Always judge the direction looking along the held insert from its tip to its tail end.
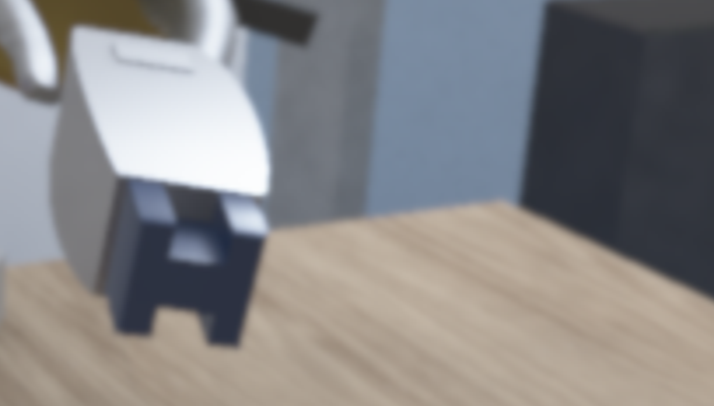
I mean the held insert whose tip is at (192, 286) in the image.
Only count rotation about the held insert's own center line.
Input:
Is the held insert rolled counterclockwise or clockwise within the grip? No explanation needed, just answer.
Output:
counterclockwise
